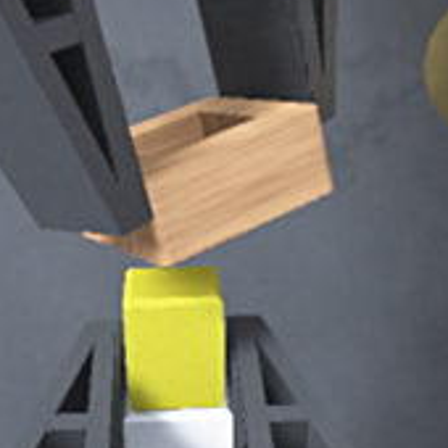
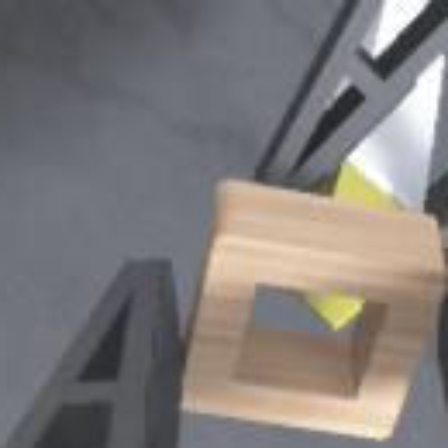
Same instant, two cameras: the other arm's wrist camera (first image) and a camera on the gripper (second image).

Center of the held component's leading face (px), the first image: x=200, y=212
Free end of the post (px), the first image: x=172, y=282
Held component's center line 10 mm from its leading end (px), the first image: x=184, y=149
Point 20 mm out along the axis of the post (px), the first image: x=167, y=157
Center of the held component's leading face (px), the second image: x=306, y=284
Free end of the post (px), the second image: x=332, y=272
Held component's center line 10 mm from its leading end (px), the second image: x=307, y=331
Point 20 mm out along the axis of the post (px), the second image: x=314, y=344
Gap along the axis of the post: 11.8 mm
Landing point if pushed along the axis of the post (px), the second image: x=317, y=244
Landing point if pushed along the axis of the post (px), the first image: x=202, y=284
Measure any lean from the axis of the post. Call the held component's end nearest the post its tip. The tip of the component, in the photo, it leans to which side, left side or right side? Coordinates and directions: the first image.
right
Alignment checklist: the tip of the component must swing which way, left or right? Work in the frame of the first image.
left
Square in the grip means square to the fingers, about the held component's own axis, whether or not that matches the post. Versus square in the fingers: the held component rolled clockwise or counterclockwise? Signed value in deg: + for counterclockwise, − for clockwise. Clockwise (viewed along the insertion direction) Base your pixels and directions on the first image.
-15
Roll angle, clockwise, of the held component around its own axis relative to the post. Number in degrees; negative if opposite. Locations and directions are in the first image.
-29
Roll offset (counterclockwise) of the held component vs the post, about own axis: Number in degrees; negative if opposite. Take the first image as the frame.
29
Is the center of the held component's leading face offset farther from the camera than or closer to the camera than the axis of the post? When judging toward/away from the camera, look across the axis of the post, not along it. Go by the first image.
Closer
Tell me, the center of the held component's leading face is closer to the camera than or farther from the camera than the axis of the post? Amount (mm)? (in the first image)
Closer, 1.6 mm
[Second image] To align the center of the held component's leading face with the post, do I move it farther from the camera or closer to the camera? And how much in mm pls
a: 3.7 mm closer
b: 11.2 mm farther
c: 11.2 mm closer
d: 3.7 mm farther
d
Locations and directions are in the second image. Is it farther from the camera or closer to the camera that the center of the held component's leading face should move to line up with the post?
Farther
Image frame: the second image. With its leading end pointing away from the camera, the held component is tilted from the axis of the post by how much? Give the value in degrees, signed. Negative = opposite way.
-6
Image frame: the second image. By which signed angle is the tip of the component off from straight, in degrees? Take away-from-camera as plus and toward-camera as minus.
-6°
